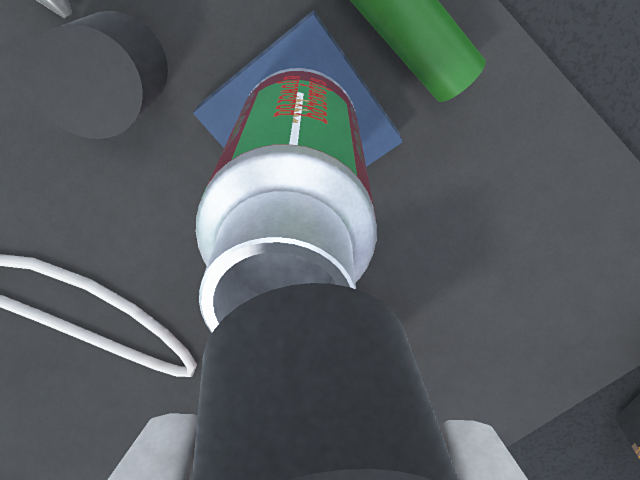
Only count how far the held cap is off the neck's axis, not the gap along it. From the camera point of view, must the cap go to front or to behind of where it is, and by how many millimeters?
To front, 1.9 mm
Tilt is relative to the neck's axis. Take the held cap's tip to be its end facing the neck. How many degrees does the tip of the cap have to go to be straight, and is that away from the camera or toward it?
3°, away from the camera
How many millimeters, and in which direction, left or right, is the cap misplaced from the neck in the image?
5.1 mm, right
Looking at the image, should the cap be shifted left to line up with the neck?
Yes
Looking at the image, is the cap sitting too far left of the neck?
No
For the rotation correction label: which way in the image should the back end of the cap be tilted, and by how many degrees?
Left, 7°
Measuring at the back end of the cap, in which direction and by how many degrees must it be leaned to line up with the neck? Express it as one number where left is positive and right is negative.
+7°
